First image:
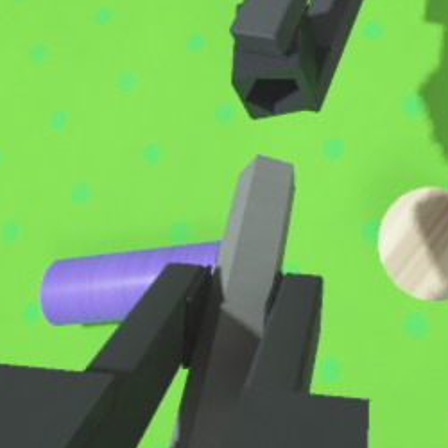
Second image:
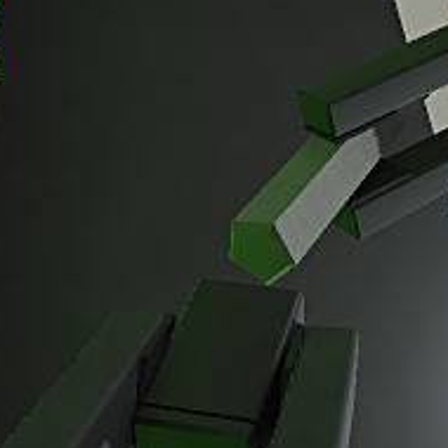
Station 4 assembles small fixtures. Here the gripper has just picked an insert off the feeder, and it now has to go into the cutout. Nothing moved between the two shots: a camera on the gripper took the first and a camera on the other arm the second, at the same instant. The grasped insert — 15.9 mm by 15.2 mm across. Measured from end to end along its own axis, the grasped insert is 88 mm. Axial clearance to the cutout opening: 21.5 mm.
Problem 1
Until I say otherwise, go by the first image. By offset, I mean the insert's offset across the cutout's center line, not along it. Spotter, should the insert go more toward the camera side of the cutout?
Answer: Yes
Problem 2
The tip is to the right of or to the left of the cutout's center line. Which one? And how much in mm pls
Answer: Left, 1 mm
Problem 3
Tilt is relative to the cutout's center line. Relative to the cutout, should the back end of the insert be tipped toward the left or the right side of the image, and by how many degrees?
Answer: Toward the right side, 8.1 degrees
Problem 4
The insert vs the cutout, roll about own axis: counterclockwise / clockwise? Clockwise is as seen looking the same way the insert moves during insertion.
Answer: Clockwise
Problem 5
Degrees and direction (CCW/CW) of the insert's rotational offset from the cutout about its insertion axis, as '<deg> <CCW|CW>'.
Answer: 12.4 CW
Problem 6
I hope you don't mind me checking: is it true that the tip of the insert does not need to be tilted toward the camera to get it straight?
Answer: No
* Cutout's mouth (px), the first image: [275, 94]
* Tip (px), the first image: [270, 172]
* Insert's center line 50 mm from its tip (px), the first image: [233, 348]
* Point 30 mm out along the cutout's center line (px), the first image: [273, 188]
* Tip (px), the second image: [257, 254]
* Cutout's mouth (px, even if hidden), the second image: [252, 326]
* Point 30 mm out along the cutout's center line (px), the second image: [294, 219]
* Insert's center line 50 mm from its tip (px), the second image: [356, 138]
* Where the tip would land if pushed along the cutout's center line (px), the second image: [223, 333]
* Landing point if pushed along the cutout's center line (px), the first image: [271, 108]
